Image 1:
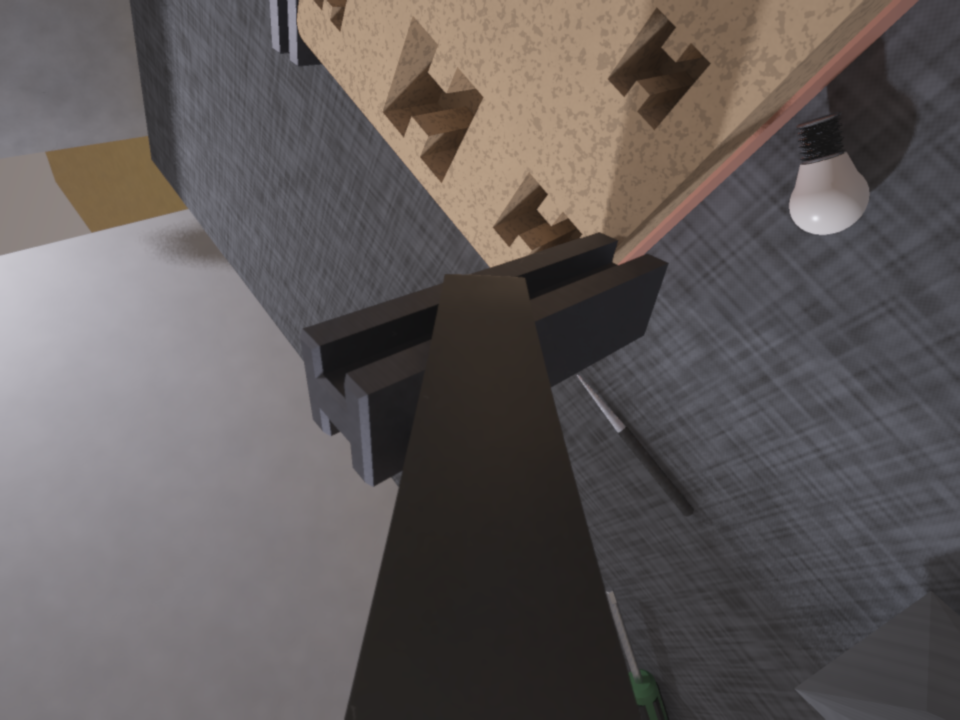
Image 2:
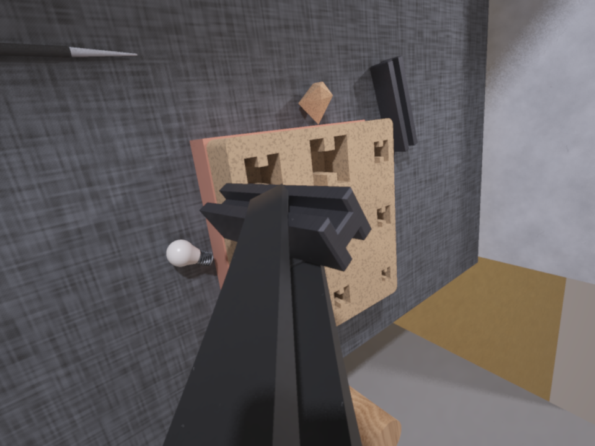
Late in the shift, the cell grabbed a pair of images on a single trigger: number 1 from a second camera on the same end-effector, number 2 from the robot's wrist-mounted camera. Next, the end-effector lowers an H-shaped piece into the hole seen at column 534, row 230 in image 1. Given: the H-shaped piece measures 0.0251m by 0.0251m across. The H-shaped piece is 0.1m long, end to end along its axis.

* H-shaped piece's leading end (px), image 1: [624, 282]
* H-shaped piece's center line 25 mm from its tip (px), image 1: [573, 305]
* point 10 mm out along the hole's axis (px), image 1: [516, 238]
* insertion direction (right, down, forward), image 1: [0.67, -0.43, 0.61]
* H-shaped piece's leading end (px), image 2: [224, 210]
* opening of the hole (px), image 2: [264, 175]
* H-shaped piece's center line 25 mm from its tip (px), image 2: [246, 214]
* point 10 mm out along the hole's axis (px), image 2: [272, 176]
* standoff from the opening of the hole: 3.2 mm
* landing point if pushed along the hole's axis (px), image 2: [222, 210]
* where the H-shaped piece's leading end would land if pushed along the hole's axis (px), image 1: [629, 279]
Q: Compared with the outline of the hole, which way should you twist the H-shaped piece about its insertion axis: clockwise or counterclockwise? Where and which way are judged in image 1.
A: Twist it clockwise.
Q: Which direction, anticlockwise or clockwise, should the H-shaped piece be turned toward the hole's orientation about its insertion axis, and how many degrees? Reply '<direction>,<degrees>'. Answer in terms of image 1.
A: clockwise,30
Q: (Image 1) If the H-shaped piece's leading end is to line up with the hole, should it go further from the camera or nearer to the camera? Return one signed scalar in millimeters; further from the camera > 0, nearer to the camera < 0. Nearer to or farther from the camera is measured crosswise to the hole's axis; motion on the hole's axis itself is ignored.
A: 24.7
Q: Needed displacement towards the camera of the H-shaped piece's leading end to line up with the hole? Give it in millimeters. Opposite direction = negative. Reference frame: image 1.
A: -24.7
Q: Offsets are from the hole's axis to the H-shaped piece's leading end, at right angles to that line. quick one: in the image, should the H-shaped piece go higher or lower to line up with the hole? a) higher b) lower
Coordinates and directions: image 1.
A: a
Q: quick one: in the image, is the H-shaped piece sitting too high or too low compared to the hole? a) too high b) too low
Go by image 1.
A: b
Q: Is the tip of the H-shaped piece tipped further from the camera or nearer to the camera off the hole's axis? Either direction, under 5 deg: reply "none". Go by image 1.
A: none
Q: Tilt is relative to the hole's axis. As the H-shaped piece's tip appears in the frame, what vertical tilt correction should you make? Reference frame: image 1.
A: Tip tilted up
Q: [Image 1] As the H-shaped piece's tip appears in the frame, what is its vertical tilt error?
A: Tip tilted down
